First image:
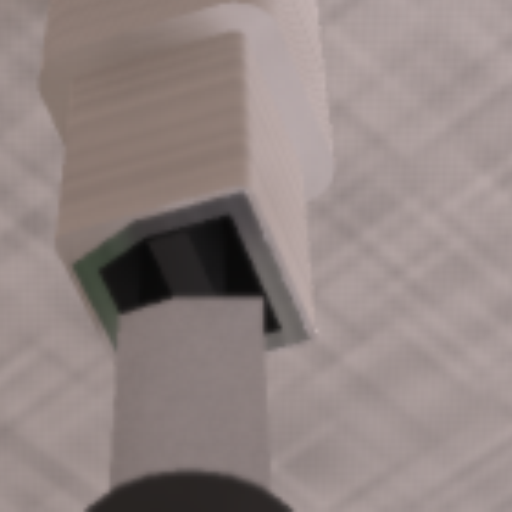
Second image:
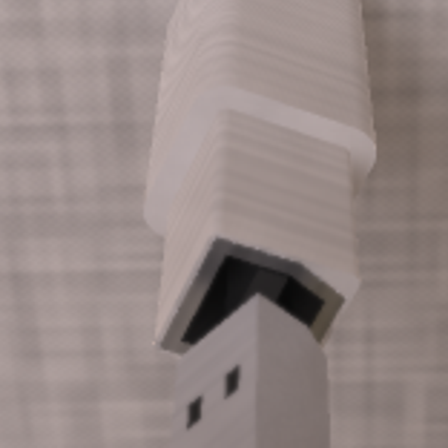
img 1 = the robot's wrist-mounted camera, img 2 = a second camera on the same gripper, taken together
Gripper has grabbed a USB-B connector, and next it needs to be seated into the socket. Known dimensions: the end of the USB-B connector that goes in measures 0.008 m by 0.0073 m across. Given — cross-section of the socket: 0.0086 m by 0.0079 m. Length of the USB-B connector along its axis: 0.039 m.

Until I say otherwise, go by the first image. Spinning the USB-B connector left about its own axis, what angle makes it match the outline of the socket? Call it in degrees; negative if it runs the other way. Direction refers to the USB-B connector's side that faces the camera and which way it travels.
19.6
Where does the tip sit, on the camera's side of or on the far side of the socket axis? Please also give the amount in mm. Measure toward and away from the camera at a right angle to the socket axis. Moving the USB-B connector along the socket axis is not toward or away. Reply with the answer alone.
Far side, 1 mm
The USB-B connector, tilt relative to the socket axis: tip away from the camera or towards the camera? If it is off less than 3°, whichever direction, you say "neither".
neither
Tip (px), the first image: (190, 352)
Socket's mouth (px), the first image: (187, 291)
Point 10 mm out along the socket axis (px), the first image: (185, 449)
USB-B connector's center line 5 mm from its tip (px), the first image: (190, 433)
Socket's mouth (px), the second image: (255, 314)
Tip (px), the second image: (258, 351)
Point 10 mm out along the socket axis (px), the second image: (253, 441)
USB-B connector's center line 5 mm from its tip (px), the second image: (257, 415)
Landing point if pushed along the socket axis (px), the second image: (259, 308)
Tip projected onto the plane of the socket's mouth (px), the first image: (190, 299)
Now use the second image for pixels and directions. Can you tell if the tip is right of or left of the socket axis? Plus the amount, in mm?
0 mm
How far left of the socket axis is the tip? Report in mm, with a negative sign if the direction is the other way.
0
